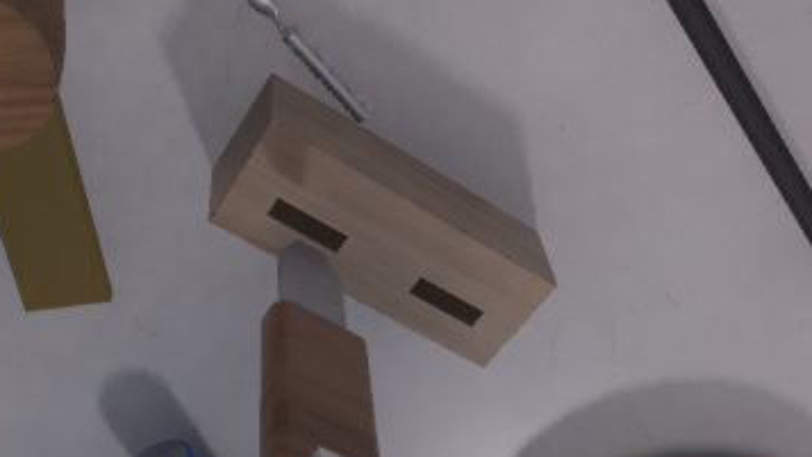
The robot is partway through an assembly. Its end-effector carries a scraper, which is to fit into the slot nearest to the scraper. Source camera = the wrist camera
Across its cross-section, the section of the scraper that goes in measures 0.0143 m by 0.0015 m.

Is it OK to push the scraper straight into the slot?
Yes. It's lined up and straight, so push it straight in.

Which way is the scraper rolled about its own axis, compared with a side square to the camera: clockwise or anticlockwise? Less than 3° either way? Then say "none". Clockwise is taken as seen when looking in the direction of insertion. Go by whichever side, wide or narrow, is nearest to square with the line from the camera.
Clockwise

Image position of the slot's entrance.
x=307, y=225

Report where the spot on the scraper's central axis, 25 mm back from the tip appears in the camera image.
x=312, y=315

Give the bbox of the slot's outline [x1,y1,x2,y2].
[266, 197, 348, 253]

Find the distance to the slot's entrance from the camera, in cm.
24.1 cm

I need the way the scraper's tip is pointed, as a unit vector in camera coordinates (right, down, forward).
[0.00, -0.66, 0.75]

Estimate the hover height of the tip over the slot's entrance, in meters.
0.0089 m

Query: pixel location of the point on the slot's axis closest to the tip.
x=309, y=247

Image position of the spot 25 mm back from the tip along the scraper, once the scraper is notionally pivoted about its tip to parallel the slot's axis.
x=312, y=315

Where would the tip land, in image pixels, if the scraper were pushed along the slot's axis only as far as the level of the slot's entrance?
x=307, y=225
